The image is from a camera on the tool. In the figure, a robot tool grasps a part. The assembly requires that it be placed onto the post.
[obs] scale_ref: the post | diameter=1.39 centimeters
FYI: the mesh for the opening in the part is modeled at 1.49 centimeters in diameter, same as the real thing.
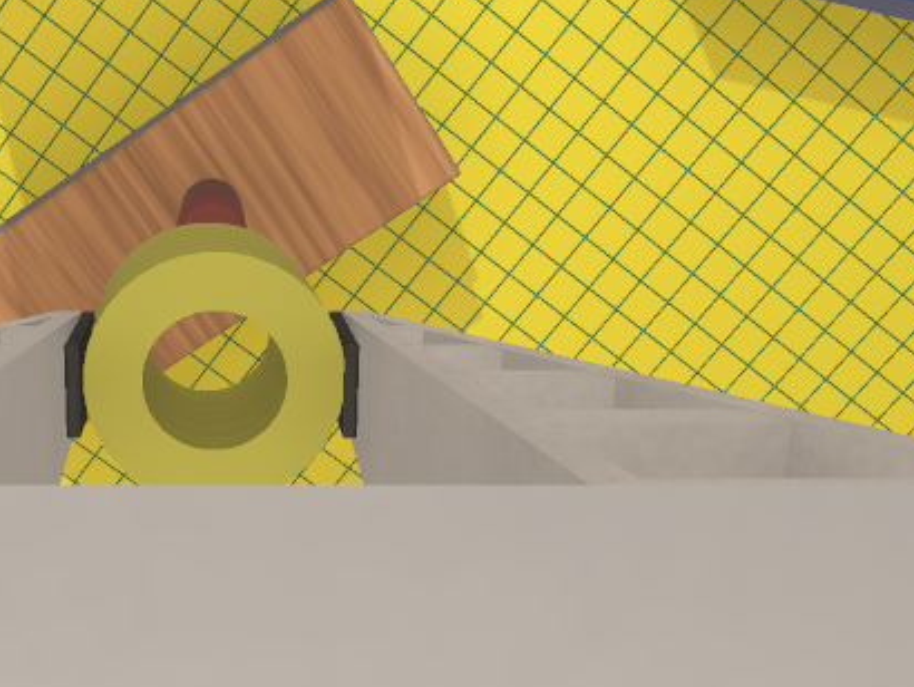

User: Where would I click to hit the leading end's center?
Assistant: (207, 332)
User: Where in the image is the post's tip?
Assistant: (211, 234)
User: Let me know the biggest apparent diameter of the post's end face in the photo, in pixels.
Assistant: 62
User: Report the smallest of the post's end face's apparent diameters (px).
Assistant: 61
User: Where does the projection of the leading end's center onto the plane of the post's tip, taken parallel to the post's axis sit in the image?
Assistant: (209, 234)
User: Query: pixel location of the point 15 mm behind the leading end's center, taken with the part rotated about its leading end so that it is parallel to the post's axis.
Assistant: (207, 365)
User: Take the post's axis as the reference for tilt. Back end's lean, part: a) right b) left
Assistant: a
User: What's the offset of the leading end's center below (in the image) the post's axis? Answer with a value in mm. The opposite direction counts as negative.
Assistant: 0.0
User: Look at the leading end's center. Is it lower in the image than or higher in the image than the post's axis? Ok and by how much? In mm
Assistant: 0.0 mm
